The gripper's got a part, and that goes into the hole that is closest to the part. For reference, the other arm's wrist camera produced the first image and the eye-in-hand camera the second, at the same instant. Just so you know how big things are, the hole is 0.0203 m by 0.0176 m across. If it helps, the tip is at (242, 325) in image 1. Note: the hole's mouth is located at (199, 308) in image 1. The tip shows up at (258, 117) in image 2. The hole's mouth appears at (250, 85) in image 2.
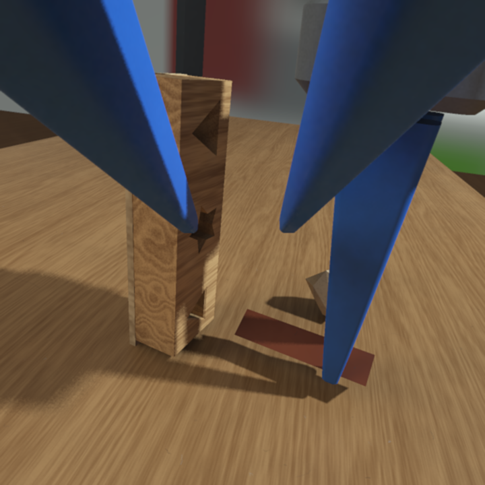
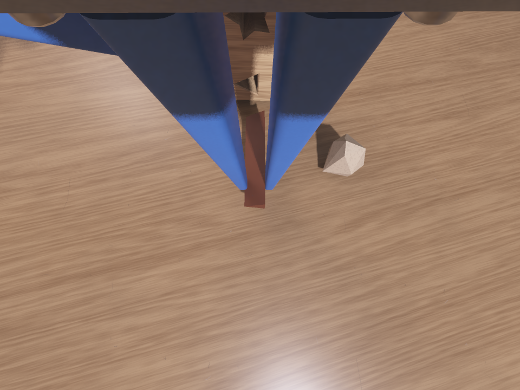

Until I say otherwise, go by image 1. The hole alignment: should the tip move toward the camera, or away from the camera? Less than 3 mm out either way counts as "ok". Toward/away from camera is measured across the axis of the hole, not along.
toward
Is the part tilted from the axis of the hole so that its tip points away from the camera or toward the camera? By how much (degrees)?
0.0°
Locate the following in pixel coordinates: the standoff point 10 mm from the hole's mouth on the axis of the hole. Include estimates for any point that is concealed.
(215, 314)
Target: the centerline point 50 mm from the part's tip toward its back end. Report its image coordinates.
(329, 358)
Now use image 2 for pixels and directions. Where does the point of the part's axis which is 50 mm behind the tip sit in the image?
(258, 178)
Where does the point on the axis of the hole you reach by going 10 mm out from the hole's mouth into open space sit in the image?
(250, 96)
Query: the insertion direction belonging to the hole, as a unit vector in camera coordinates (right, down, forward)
[0.00, -0.97, 0.23]
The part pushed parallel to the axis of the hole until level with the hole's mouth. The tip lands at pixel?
(258, 90)
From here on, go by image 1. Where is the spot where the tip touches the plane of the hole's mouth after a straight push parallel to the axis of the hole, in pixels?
(205, 311)
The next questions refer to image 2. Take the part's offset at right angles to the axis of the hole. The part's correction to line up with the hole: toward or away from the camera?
Toward
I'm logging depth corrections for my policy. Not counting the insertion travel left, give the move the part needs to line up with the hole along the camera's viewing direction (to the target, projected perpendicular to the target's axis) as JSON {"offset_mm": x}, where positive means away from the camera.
{"offset_mm": -5.5}
